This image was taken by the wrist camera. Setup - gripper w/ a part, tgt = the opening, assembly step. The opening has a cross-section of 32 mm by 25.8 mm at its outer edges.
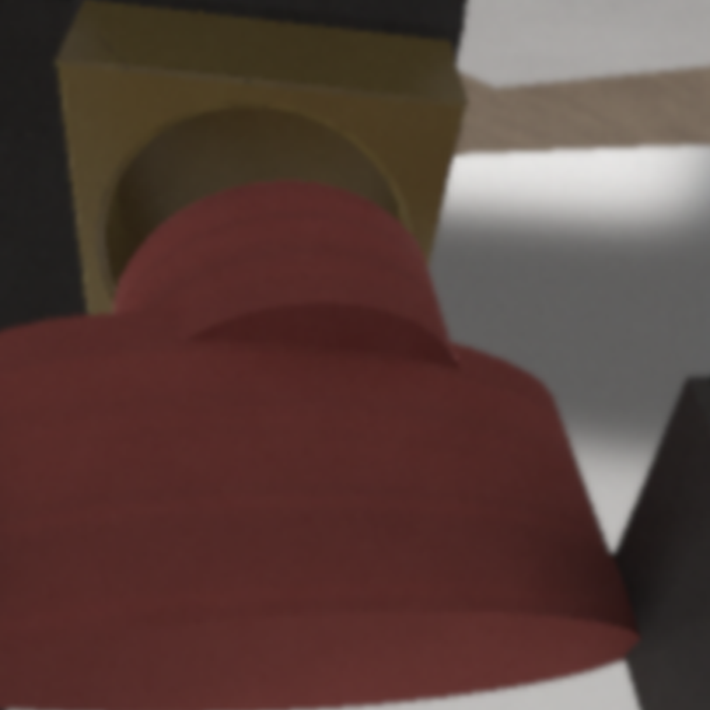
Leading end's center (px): (272, 307)
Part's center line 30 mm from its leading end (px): (327, 601)
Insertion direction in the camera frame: [-0.01, -0.77, 0.64]
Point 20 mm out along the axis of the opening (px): (249, 387)
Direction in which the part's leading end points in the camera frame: [-0.16, -0.87, 0.46]
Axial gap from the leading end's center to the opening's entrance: 13.7 mm
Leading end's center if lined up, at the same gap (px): (252, 344)
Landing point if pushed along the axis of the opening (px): (275, 229)

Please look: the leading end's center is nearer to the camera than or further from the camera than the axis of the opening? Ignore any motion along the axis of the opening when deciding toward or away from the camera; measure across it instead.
Nearer

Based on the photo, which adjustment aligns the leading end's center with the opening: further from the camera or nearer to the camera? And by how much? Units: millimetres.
Further, 4.3 mm

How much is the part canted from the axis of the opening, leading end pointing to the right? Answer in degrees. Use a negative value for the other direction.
-10

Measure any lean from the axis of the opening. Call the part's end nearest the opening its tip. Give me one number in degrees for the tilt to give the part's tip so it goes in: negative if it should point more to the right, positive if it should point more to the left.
-10°

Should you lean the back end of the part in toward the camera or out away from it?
toward

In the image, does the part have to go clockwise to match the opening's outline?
No.

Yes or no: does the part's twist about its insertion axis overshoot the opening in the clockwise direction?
Yes
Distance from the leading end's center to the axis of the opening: 4.7 mm
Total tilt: 15°
